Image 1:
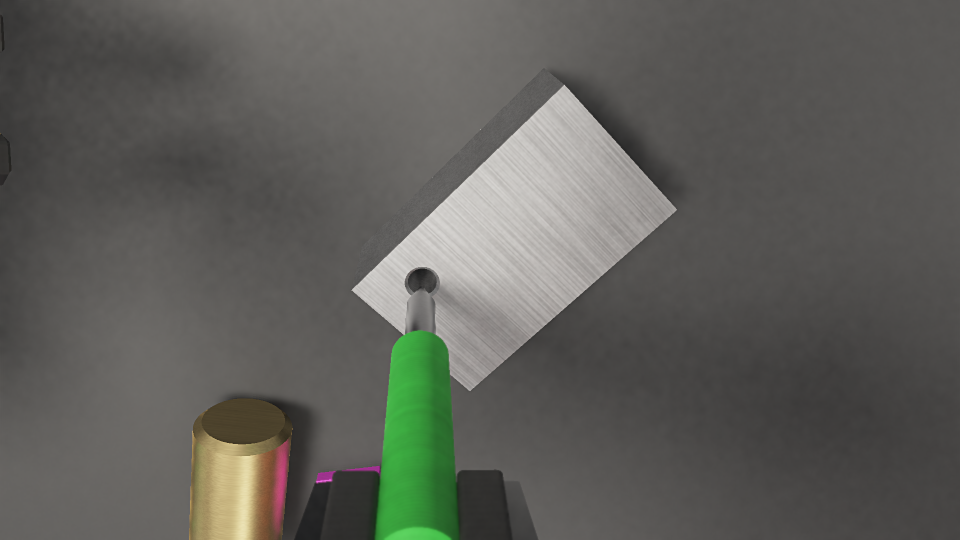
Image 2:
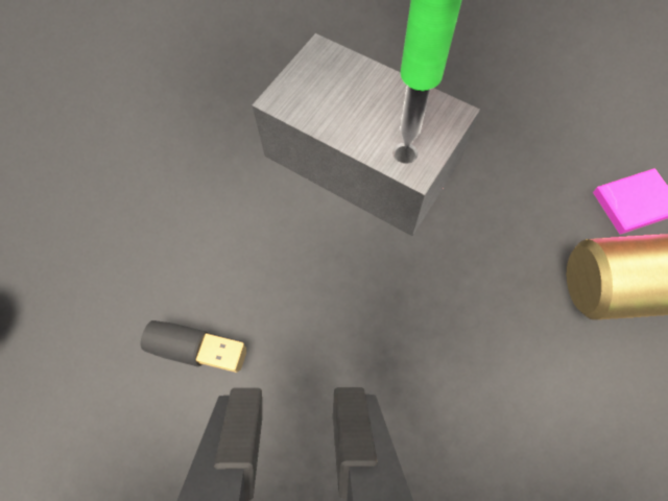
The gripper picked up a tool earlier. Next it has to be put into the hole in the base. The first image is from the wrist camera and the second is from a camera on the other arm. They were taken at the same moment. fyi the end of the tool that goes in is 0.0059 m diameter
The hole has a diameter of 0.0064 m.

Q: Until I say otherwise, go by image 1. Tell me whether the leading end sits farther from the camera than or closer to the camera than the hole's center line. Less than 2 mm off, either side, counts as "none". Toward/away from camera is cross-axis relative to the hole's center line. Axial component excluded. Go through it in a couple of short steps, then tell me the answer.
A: Image 1: leading end at (421, 288), hole at (422, 283)
Image 2: leading end at (406, 147), hole at (405, 153)
Let g be the gap along the axis, d the offset away from image 1's camera, and s the offset to the right in image 1
s ≈ -0.2 mm
In image 1 it looks 1.1 mm out along the axis: 0.39 g + 0.92 d = 1.1
In image 2 it looks 1.6 mm out along the axis: 0.59 g + 0.32 d + 0.74 s = 1.6
Solving: g = 3.0 mm, d = -0.1 mm
Answer: none
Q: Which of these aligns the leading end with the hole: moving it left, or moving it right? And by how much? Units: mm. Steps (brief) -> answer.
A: Leading end at (421, 288), hole at (422, 283)
Gap along the axis ≈ 3.0 mm
Pushed straight in, it lands at (421, 282)
Its miss has a component of 0.9 px left
Scale that way ≈ 4.58 px/mm
Offset = 0.9 / 4.58 = 0.2 mm
Answer: right, 0.2 mm
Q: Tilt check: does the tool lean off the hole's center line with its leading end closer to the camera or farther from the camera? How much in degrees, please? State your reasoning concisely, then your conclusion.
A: If it were straight, the tool would be seen about 24° from end-on
It's seen about 24° from end-on
Its rear end leans 24 - 24 = 0°
Answer: 0 degrees
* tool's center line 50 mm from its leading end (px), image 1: (419, 421)
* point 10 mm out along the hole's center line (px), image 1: (422, 302)
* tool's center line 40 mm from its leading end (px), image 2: (428, 40)
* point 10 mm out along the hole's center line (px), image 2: (409, 132)
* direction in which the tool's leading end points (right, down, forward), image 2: [0.00, 0.41, 0.91]
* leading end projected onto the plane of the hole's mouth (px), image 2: (405, 153)
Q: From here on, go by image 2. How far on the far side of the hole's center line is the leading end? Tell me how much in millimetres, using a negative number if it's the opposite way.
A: -0.2
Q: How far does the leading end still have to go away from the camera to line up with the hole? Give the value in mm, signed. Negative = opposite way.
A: 0.2
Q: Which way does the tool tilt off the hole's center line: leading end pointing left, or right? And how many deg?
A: 0 degrees
